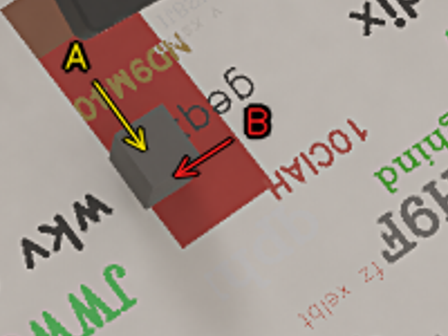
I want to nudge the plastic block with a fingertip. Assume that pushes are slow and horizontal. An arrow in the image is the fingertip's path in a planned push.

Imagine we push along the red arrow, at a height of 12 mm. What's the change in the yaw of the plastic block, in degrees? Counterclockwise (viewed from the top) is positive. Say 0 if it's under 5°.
-19
